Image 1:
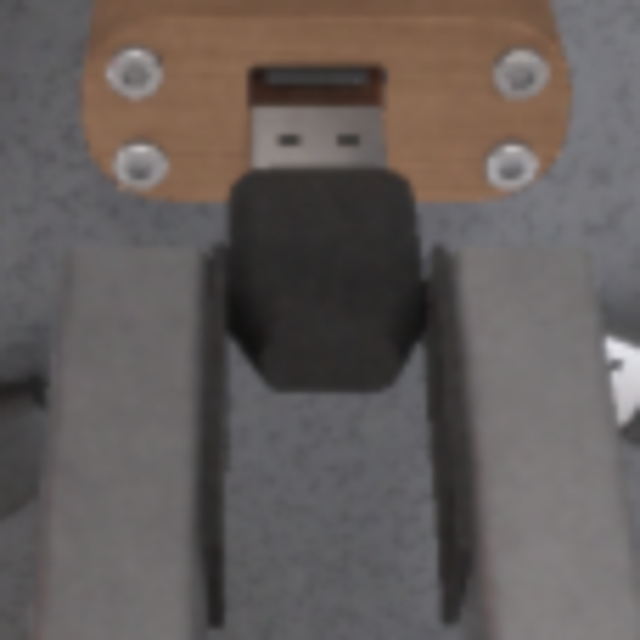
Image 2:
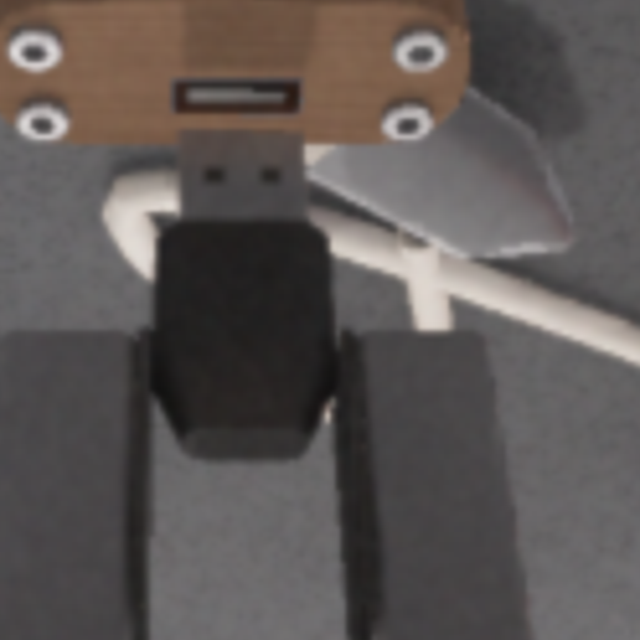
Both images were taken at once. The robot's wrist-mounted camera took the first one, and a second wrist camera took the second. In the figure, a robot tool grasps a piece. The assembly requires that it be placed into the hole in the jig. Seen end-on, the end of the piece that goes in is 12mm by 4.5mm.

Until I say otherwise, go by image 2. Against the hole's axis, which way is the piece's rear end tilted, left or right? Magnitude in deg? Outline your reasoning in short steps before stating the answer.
Tip at (240, 143)
30 mm back along its center line: (244, 416)
If it were straight, that would be at (247, 418)
The difference has a component of 2.7 px left
At about 11.69 px/mm, that's 2.7 / 11.69 = 0.2 mm
Its rear end leans asin(0.2 / 30) = 0° that way
Final answer: 0°
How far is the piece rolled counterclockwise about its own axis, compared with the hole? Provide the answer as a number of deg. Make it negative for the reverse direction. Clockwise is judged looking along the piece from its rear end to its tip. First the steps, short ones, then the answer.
Across its tip, its midline runs from (177, 142) to (303, 143)
Matched to the hole, that would run from (177, 142) to (303, 143)
So it's rolled about 0°
Final answer: 0
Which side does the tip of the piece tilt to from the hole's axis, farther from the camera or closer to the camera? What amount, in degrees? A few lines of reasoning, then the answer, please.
If it were straight, the piece would be seen about 51° from end-on
It's seen about 51° from end-on
Its rear end leans 51 - 51 = 0°
Final answer: 0°
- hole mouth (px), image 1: (316, 89)
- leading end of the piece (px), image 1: (316, 124)
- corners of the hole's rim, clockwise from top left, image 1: (250, 67), (383, 67), (381, 111), (250, 111)
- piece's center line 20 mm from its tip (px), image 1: (324, 262)
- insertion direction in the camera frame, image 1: [0.00, -0.63, 0.78]
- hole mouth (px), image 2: (237, 96)
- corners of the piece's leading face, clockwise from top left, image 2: (177, 127), (304, 128), (301, 158), (177, 157)
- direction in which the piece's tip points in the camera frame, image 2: [0.01, -0.85, 0.53]
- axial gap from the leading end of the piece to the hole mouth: 5.9 mm
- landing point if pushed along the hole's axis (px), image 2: (239, 96)
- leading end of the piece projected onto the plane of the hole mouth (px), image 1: (314, 89)
